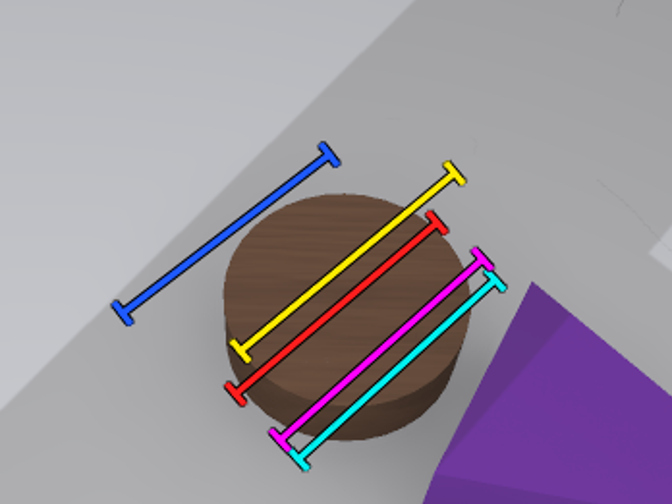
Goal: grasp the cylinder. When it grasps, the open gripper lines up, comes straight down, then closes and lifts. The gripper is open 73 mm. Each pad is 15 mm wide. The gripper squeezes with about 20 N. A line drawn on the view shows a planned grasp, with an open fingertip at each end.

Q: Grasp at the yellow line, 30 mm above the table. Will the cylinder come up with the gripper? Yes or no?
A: No
